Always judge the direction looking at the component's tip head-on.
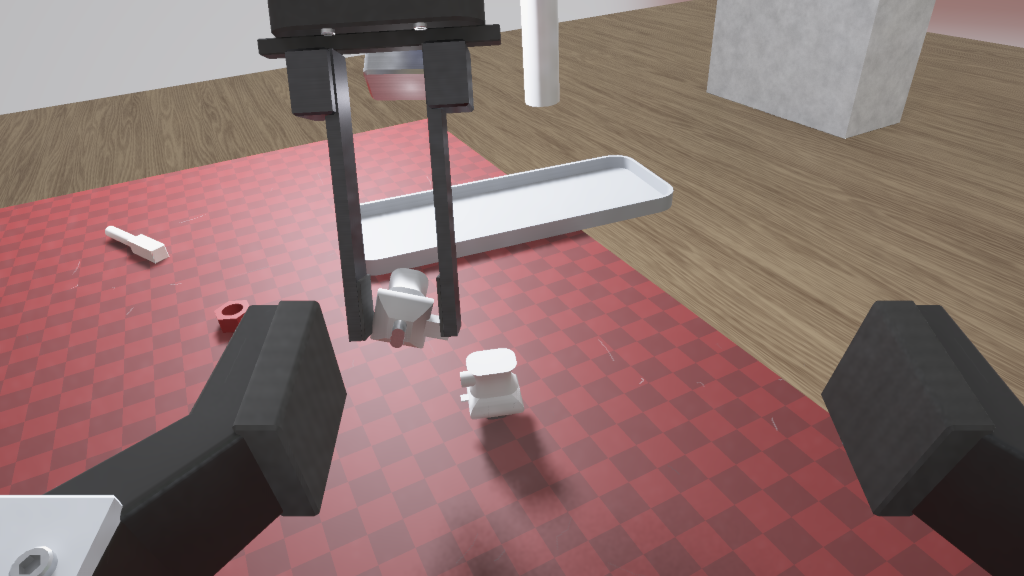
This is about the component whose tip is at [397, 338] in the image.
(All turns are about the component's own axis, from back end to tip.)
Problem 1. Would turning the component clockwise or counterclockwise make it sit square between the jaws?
Counterclockwise

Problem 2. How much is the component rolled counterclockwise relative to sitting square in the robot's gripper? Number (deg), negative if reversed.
-17.5
